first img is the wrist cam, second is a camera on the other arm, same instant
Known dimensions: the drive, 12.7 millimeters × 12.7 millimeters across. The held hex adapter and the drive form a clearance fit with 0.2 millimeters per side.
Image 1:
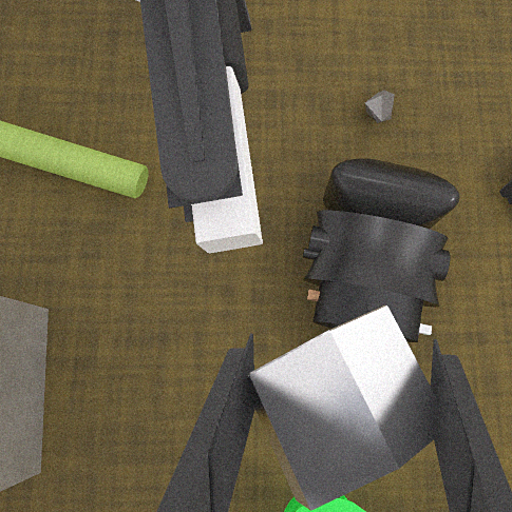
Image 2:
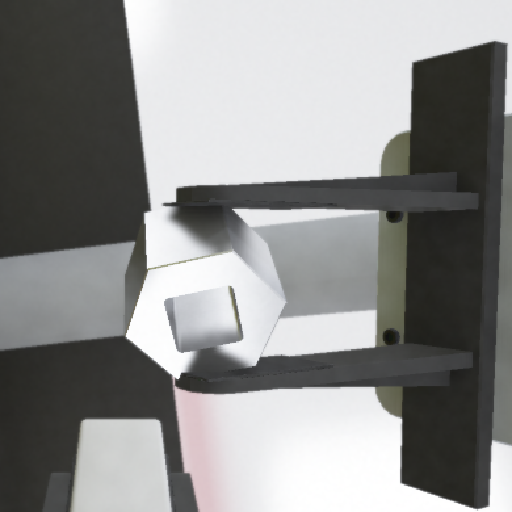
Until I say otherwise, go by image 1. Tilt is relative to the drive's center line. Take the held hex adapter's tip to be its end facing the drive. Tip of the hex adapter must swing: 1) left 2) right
2
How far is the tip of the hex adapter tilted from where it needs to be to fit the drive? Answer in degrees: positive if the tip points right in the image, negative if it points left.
-17°
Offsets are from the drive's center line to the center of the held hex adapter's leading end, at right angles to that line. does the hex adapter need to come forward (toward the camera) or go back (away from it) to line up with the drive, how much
back, 17.2 mm
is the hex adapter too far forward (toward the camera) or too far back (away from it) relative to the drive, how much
too far forward, 17.2 mm
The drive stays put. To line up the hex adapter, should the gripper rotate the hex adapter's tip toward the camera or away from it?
Rotate the tip 2° toward the camera.
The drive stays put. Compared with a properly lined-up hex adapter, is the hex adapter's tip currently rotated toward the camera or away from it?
The tip is rotated 2° away from the camera.
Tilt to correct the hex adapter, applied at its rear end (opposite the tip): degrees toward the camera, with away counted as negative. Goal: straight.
-2°
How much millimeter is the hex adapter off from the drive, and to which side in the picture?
13.2 mm to the right
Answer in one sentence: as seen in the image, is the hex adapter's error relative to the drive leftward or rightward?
Its error is rightward.
